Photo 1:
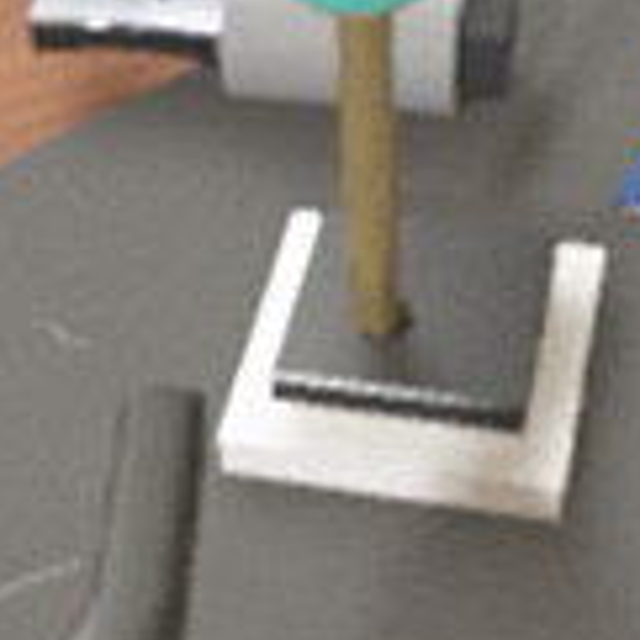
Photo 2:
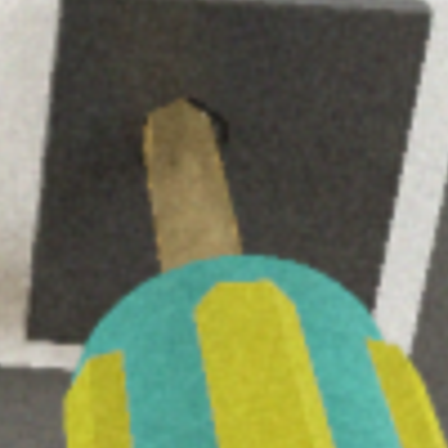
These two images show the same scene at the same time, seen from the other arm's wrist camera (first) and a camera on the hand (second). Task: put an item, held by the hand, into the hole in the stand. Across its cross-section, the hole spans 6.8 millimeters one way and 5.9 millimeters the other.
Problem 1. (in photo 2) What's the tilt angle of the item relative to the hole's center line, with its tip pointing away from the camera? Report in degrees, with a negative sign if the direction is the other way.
1
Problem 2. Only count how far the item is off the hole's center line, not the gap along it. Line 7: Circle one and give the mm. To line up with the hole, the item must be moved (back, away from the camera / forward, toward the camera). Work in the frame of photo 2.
Back, away from the camera, 1 mm
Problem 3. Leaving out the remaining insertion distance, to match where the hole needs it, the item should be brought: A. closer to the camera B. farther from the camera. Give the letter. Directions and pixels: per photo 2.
B
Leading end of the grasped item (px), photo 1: (375, 321)
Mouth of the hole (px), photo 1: (385, 318)
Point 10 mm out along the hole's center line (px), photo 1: (384, 262)
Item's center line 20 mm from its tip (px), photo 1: (371, 205)
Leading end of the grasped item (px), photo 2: (176, 132)
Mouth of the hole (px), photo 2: (184, 144)
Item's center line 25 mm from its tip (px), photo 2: (197, 238)
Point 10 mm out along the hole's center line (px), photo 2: (193, 185)
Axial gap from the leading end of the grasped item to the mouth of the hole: 0 mm
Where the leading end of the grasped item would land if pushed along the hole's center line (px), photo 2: (176, 131)
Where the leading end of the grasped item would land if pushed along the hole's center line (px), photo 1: (375, 322)
